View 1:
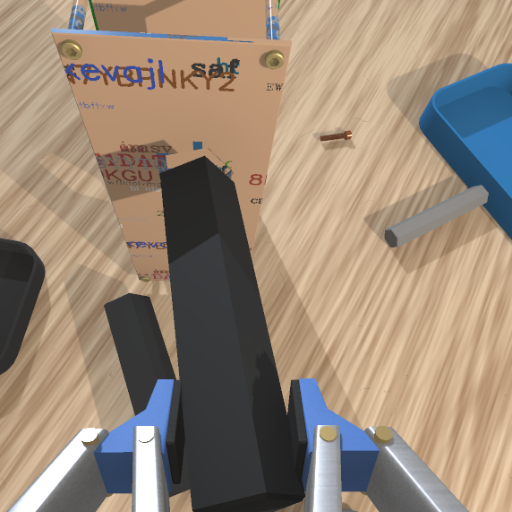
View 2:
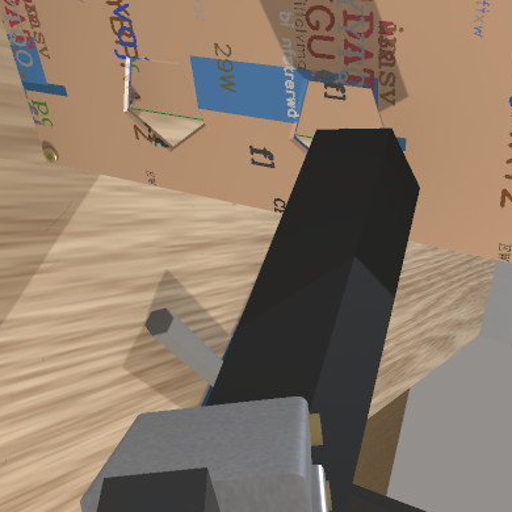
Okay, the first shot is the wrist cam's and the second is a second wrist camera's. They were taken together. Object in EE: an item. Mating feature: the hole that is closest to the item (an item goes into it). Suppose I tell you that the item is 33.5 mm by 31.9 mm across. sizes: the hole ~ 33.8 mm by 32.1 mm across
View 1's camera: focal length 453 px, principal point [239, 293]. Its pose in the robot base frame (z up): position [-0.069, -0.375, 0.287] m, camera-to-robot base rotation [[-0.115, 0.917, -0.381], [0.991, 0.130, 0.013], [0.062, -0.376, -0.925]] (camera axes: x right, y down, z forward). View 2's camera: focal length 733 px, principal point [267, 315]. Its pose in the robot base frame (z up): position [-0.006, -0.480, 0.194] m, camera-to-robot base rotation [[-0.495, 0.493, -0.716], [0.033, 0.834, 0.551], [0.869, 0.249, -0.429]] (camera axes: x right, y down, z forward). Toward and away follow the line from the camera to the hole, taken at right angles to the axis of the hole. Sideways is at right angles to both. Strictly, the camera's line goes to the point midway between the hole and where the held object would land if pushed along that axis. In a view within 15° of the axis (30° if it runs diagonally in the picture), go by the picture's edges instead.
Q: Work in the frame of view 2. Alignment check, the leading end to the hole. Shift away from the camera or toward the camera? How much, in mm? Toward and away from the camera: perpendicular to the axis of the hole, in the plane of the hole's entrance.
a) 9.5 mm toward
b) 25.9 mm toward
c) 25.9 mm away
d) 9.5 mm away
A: d

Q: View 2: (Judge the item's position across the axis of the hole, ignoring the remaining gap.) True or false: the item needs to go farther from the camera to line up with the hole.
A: True

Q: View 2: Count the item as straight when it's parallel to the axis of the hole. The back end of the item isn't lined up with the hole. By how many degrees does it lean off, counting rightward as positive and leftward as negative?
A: +14.8°

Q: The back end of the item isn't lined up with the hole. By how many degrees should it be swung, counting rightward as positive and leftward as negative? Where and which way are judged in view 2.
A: -14.8°

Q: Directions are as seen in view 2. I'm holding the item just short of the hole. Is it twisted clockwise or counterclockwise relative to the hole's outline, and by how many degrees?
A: Counterclockwise, 3.2 degrees.

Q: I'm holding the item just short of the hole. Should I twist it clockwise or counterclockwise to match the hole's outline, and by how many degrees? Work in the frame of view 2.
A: Clockwise, 3.2 degrees.
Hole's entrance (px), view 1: [196, 171]
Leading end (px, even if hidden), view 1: [195, 185]
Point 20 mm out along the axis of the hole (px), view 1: [194, 206]
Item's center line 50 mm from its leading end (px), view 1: [209, 274]
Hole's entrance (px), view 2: [338, 130]
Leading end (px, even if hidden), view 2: [360, 169]
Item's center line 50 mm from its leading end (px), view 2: [320, 295]
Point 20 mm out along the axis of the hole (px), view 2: [309, 160]
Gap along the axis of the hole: 19.2 mm
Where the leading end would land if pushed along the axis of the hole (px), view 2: [386, 139]
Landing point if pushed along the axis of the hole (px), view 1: [196, 150]

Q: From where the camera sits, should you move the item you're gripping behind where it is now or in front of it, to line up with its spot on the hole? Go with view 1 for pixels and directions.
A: Behind
